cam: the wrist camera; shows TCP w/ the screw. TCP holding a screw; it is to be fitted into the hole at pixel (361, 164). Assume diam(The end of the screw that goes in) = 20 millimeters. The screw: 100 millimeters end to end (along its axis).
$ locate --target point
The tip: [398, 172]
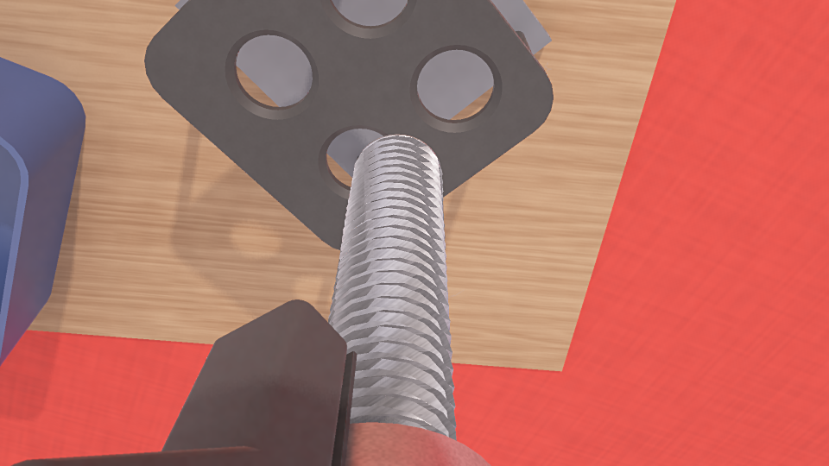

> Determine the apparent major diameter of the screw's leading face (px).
80 px
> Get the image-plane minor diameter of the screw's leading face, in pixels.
71 px
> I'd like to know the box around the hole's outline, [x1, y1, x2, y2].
[325, 131, 397, 196]
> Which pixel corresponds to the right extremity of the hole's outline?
[397, 169]
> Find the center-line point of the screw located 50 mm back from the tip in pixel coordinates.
[389, 318]
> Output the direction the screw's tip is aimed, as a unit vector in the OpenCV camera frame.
[0.01, -0.55, 0.83]
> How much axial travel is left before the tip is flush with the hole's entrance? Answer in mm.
42.8 mm
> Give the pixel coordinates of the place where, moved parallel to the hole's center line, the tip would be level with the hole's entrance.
[402, 98]
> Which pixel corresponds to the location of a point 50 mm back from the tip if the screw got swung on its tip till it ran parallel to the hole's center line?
[390, 318]
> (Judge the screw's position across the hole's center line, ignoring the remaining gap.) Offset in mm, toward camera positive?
22.1 mm
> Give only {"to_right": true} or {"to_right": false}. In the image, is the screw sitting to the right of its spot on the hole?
{"to_right": true}
